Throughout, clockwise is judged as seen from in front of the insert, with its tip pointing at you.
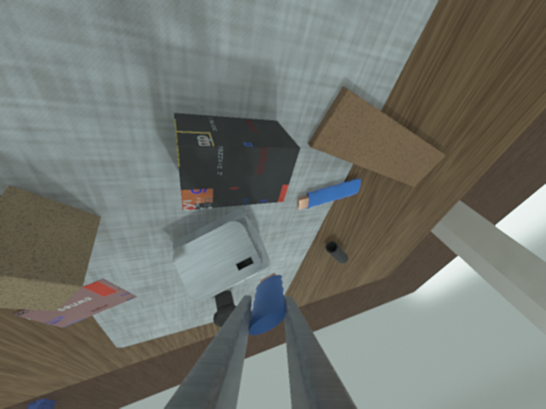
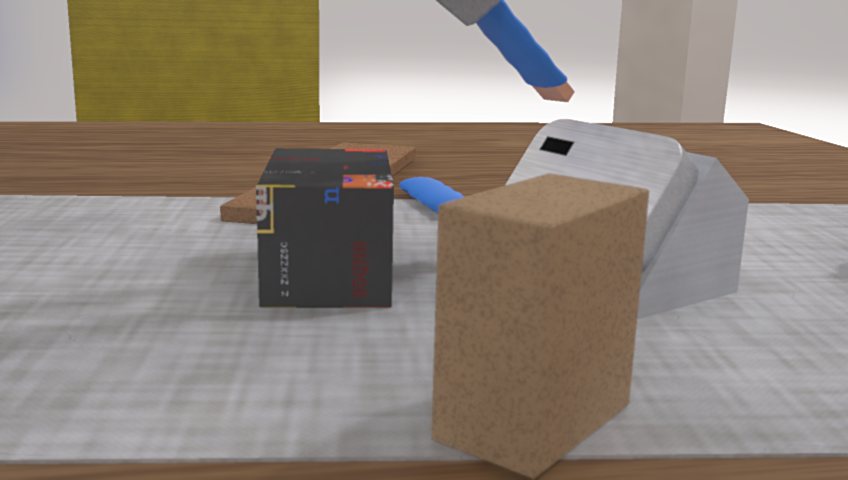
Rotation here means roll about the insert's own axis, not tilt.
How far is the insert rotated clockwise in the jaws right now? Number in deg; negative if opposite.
30.3
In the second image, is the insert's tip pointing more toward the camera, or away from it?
Away
